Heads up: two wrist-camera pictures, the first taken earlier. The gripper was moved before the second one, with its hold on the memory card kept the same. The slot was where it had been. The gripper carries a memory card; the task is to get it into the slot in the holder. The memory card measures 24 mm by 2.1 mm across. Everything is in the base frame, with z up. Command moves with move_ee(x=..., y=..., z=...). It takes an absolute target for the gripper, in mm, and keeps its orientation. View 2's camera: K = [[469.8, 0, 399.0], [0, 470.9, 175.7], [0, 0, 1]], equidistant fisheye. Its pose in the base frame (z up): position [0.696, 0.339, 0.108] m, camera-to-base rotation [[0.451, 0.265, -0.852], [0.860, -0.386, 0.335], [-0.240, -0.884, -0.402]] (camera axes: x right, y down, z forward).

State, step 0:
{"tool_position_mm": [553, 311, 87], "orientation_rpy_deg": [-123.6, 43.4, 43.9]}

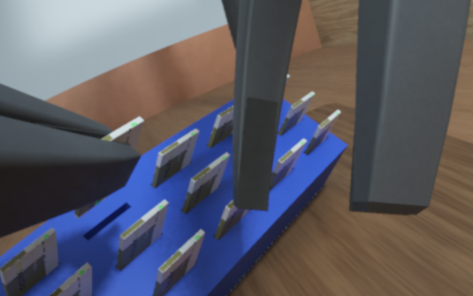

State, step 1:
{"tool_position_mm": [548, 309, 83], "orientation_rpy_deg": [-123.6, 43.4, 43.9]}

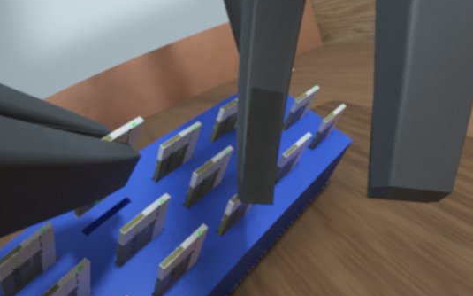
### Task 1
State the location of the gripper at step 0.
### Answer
[553, 311, 87]

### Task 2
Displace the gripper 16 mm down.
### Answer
move_ee(x=548, y=309, z=67)
